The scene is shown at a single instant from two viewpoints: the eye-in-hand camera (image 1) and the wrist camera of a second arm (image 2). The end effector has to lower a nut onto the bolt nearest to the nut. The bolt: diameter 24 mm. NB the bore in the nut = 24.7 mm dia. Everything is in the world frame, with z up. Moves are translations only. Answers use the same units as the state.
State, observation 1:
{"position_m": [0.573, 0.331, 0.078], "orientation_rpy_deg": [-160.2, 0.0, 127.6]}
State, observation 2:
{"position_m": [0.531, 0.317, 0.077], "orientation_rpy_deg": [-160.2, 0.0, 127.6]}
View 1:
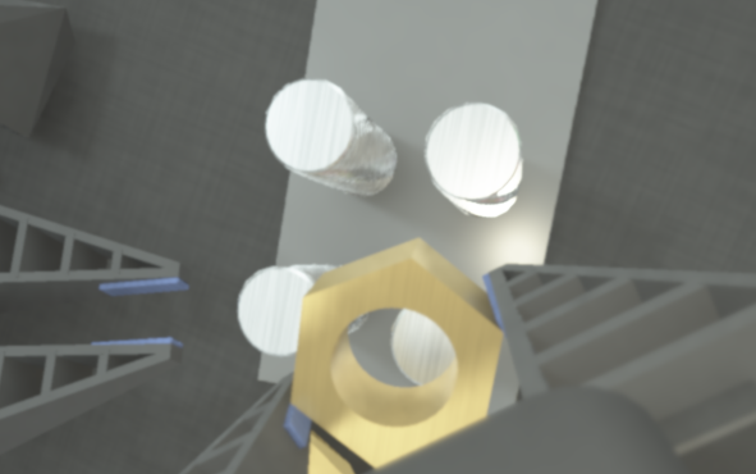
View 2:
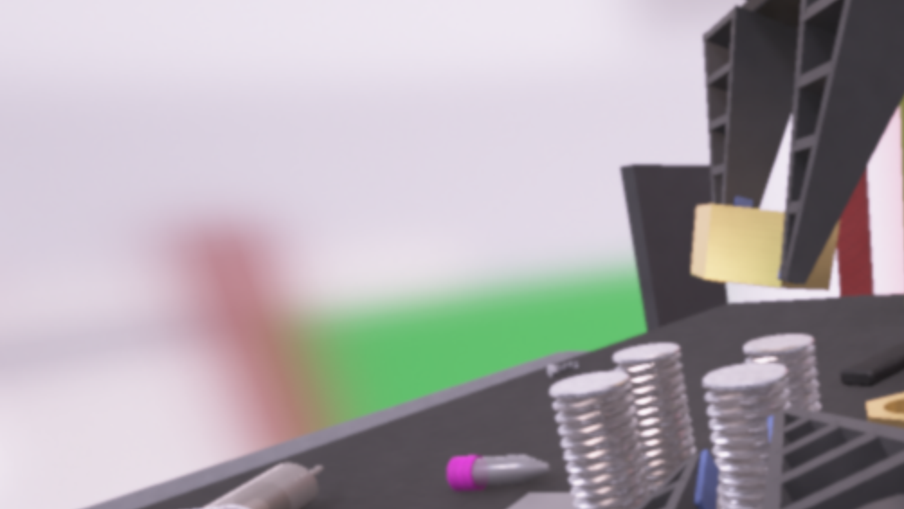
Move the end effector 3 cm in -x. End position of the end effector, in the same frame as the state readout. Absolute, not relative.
[0.501, 0.317, 0.077]

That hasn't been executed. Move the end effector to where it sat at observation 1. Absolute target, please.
[0.573, 0.331, 0.078]
